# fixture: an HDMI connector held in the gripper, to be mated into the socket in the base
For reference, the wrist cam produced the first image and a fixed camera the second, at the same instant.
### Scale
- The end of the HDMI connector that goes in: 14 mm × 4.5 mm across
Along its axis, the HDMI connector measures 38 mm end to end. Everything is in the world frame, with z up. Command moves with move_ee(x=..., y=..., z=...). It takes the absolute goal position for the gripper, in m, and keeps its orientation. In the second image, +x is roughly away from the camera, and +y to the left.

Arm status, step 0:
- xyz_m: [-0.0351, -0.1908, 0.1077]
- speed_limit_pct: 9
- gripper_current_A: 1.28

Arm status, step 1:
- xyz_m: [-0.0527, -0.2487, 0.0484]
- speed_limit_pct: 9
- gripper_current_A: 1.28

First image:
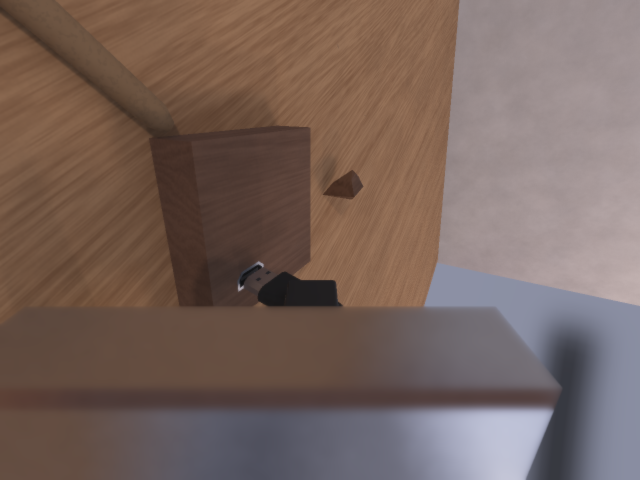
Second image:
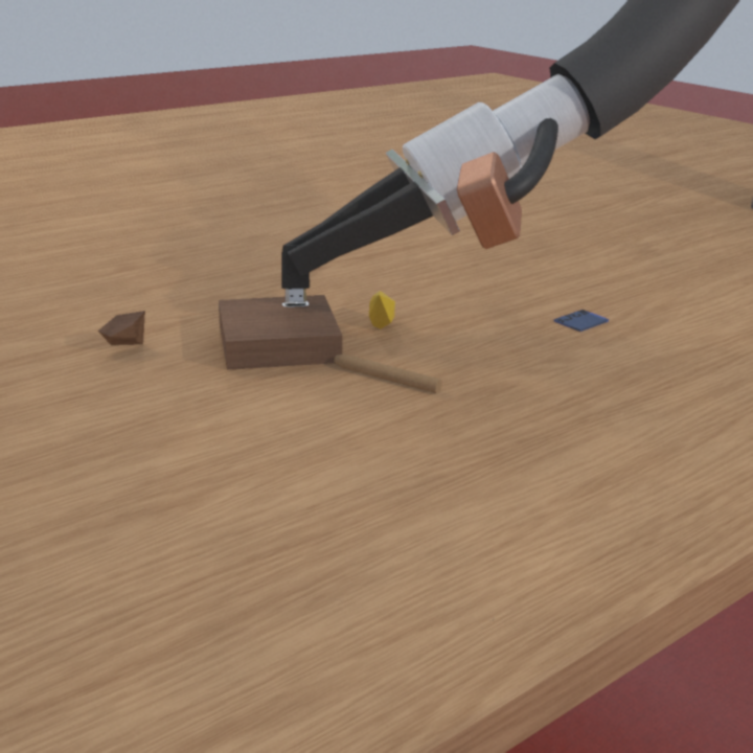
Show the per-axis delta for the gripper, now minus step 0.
[-0.0176, -0.0579, -0.0593]
